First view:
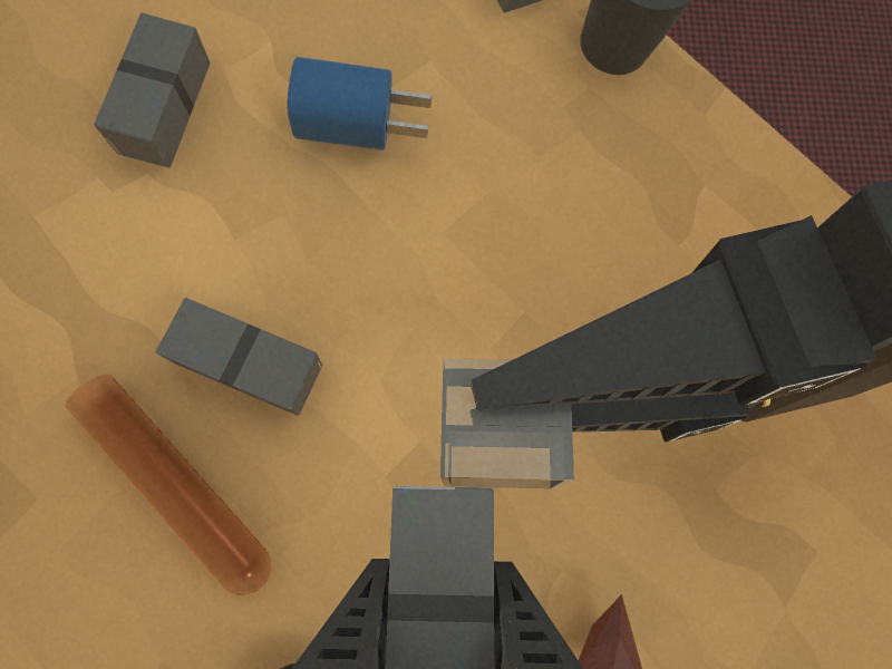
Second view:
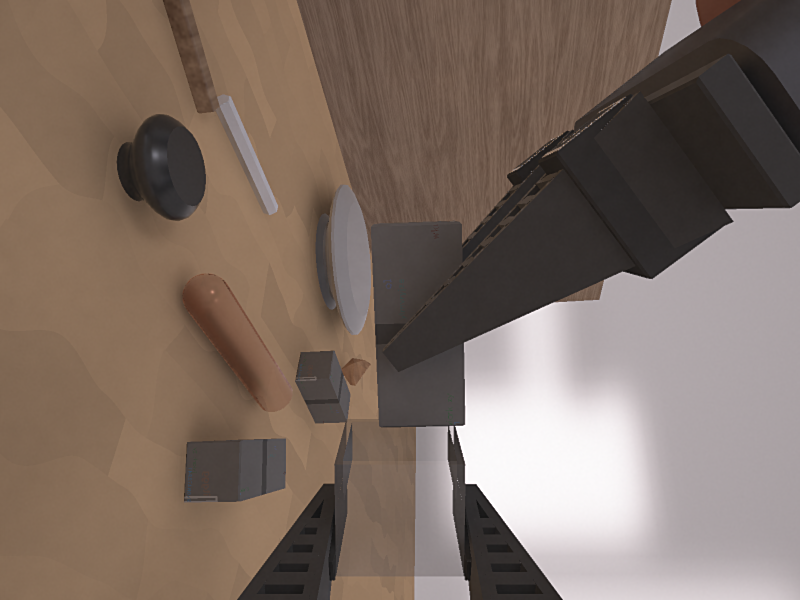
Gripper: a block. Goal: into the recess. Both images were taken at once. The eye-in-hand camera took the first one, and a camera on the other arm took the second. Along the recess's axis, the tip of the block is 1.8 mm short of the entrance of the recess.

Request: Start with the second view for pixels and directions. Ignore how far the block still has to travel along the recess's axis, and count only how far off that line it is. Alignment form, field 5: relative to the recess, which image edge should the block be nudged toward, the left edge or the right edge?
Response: Left edge

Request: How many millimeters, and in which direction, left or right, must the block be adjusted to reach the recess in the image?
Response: 5.3 mm, left

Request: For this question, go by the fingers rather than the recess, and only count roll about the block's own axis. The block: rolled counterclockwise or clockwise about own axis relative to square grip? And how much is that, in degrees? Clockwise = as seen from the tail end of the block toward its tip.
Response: 0 degrees

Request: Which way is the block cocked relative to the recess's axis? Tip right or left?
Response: Right

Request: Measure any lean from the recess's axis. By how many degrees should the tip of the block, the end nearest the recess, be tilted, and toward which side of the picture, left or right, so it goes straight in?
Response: 2° to the left

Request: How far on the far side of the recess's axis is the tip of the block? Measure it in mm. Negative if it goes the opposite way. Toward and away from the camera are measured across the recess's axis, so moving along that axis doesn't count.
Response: 13.2

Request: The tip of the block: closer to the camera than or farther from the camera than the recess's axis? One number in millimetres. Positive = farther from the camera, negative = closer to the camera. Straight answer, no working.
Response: 13.2

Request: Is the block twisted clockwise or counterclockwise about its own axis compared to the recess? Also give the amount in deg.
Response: 2 degrees clockwise
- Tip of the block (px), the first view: (443, 488)
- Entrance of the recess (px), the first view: (503, 483)
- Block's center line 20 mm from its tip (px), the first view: (441, 588)
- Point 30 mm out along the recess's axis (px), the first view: (503, 630)
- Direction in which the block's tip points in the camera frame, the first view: [0.02, -0.96, 0.27]
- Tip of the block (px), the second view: (422, 413)
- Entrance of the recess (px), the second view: (400, 439)
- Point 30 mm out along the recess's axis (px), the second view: (400, 310)
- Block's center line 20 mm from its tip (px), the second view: (419, 334)
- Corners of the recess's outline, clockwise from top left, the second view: (352, 421), (447, 421), (457, 461), (342, 461)
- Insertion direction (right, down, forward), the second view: [0.00, 0.99, 0.14]
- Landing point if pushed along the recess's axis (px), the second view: (422, 419)
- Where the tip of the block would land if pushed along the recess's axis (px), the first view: (443, 480)
